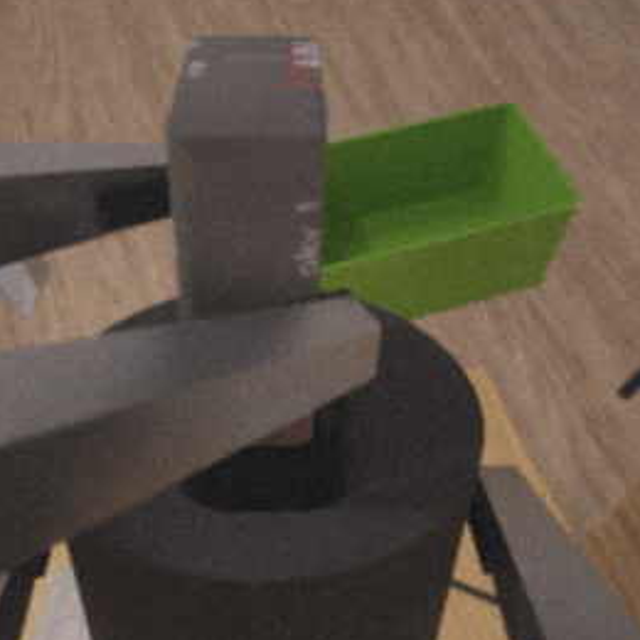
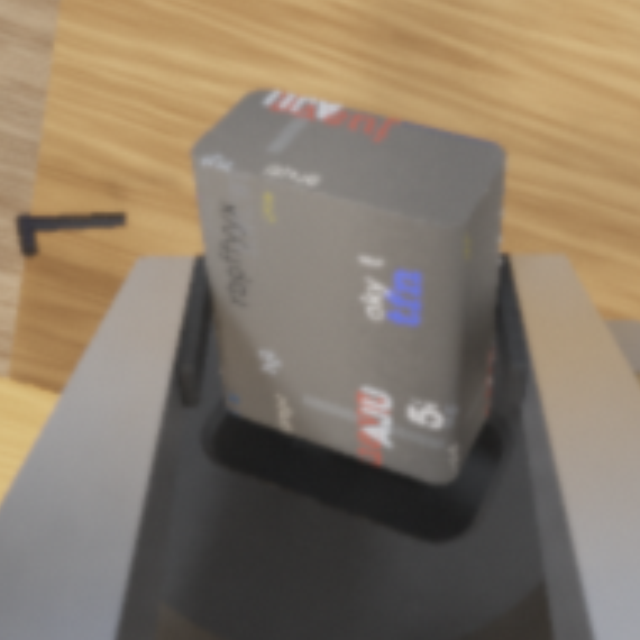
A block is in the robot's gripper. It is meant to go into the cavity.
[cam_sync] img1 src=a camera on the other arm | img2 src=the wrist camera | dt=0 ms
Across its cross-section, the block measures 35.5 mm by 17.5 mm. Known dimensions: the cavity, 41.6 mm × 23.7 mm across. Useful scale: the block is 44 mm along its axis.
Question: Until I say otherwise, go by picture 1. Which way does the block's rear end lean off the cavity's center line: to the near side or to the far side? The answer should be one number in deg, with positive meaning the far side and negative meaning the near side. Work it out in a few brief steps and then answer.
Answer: Leading end at [253, 368]
30 mm back along its center line: [251, 188]
If it were straight, that would be at [251, 189]
The difference has a component of 1.8 px to the far side
At about 3.44 px/mm, that's 1.8 / 3.44 = 0.5 mm
Its rear end leans asin(0.5 / 30) = 1° that way, so its leading end points to the near side
Answer: 1
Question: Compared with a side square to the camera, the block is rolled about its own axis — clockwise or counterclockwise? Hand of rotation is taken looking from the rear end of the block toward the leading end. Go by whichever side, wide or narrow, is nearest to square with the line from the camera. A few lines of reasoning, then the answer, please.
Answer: Across its leading end, its midline runs from [197, 368] to [309, 369]
Square to the camera, that would run from [197, 369] to [309, 368]
So it's rolled about 2° clockwise
Answer: clockwise
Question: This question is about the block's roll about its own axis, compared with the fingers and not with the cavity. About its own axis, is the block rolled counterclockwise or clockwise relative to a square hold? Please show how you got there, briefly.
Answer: Across its leading end, its midline runs from [197, 368] to [309, 369]
Square in the fingers, that would run from [201, 383] to [303, 354]
So it's rolled about 26° clockwise
Answer: clockwise
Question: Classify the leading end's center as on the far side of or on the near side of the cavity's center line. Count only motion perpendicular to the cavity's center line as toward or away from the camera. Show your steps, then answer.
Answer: Picture 1: leading end at [253, 368], cavity at [266, 410]
Picture 2: leading end at [356, 403], cavity at [357, 435]
Let g be the gap along the axis, d the offset away from picture 1's camera, and s the offset to the right in picture 1
s ≈ -1.9 mm
In picture 1 it looks 6.5 mm out along the axis: 0.75 g + 0.66 d + 0.01 s = 6.5
In picture 2 it looks 0.0 mm across the axis (right is positive): -0.91 d + 0.41 s = 0.0
Solving: g = 9.4 mm, d = -0.9 mm
Answer: near side
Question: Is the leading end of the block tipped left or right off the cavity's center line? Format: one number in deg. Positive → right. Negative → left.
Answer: 0
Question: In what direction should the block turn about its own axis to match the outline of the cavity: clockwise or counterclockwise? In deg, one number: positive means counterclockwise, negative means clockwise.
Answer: 1
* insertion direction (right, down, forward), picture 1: [0.00, 0.75, 0.67]
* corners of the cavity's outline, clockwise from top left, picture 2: [270, 344], [514, 422], [461, 545], [196, 449]
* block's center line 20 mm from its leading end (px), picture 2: [353, 300]
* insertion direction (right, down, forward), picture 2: [0.00, 0.79, 0.62]
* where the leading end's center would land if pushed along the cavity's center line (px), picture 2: [357, 446]
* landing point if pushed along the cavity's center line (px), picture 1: [254, 414]
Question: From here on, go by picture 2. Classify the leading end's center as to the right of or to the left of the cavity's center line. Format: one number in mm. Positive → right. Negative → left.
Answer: 0.0
